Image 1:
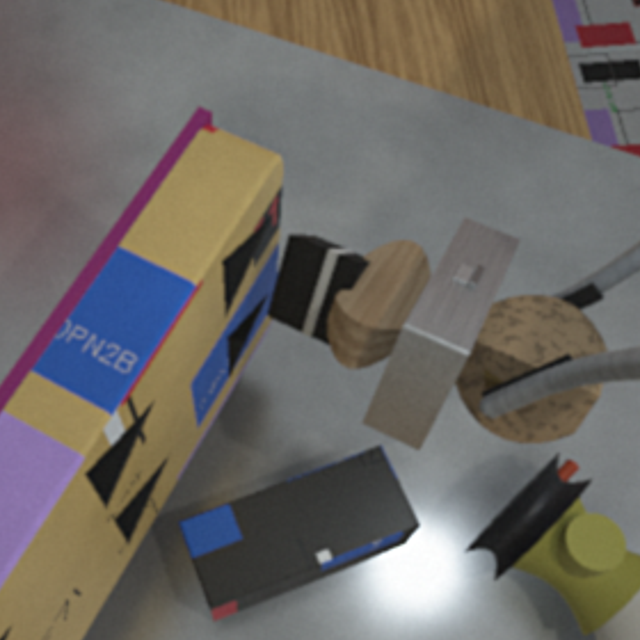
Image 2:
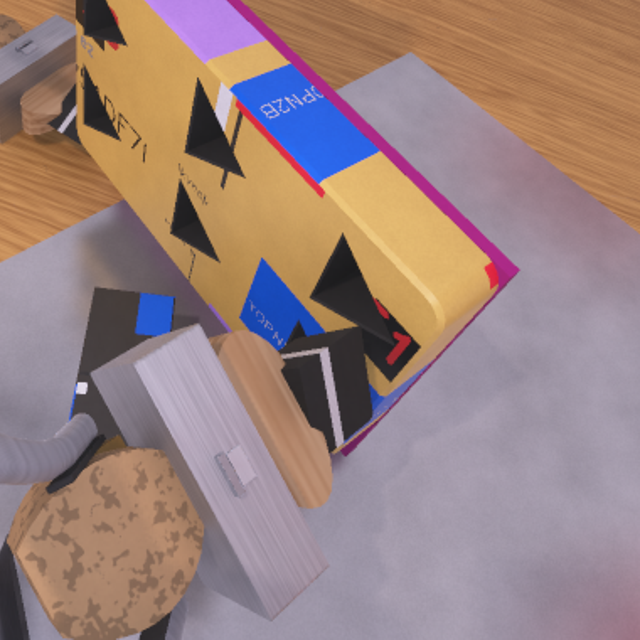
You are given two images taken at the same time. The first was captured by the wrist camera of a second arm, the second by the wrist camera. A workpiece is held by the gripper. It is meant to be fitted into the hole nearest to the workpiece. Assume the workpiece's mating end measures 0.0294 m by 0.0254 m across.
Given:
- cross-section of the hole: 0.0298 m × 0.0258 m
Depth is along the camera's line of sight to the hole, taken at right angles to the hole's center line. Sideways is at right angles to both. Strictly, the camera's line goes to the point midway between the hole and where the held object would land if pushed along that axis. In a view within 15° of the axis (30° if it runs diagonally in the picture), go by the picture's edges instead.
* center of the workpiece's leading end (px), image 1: x=288, y=261
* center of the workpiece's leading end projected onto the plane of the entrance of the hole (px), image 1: x=261, y=248
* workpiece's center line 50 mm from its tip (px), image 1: x=456, y=335
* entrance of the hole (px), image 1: x=240, y=265
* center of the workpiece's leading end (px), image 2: x=343, y=358
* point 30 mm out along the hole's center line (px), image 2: x=259, y=348
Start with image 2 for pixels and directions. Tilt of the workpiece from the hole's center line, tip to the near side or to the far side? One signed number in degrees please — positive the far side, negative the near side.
0.5
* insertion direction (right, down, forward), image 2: [0.76, -0.40, 0.51]
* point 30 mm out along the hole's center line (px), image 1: x=341, y=312
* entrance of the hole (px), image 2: x=347, y=292
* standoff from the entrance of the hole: 9 mm
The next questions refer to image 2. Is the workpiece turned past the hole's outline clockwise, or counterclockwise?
clockwise
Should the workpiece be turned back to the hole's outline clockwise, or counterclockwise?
counterclockwise
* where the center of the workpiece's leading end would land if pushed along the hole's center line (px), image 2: x=367, y=342
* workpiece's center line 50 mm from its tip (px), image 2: x=187, y=473
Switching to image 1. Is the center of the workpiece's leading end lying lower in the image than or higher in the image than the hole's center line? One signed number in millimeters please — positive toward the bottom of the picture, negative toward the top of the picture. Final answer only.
-7
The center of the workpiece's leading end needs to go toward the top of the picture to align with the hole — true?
no
